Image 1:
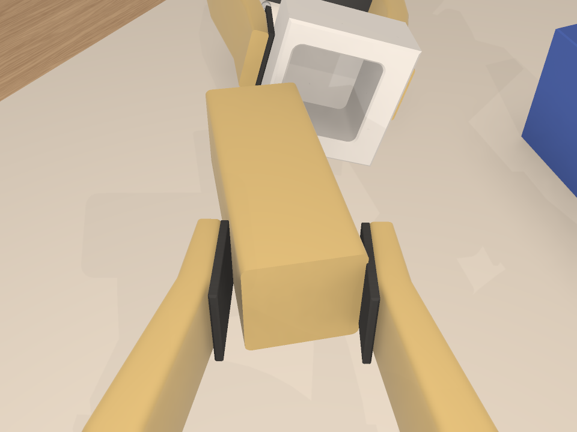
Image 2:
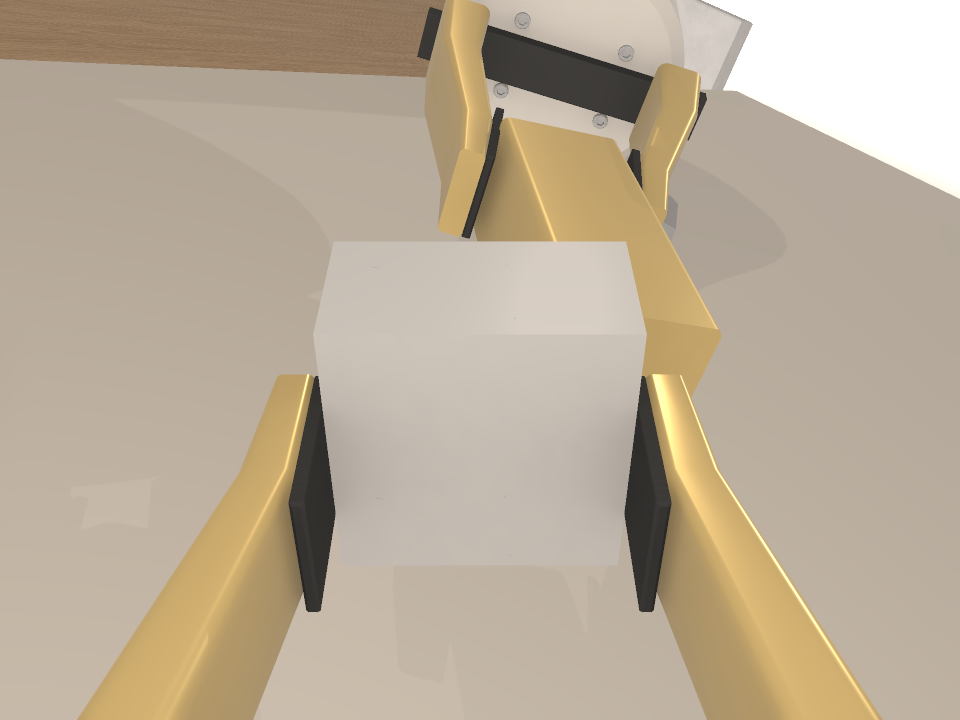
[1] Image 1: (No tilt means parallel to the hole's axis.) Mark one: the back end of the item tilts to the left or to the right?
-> right

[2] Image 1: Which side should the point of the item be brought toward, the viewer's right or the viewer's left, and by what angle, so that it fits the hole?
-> The viewer's right, 7°

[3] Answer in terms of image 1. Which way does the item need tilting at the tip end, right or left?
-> Right

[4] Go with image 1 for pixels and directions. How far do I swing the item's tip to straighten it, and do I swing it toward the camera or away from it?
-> 3°, away from the camera

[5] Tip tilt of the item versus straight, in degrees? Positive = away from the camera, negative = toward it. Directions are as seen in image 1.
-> -3°

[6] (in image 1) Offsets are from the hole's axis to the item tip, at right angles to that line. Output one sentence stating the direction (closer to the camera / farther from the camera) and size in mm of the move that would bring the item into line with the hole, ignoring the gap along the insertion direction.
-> Move it 2.0 mm closer to the camera.

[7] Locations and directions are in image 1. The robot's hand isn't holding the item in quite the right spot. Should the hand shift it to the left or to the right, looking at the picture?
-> It should shift it to the right.

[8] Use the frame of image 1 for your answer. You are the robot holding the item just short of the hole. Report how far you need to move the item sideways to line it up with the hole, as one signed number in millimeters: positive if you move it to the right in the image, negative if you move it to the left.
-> +27.5 mm

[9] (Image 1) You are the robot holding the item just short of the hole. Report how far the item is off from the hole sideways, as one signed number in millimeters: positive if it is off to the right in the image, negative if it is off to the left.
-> -27.5 mm

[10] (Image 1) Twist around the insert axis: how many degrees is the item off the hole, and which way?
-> 16°, counterclockwise
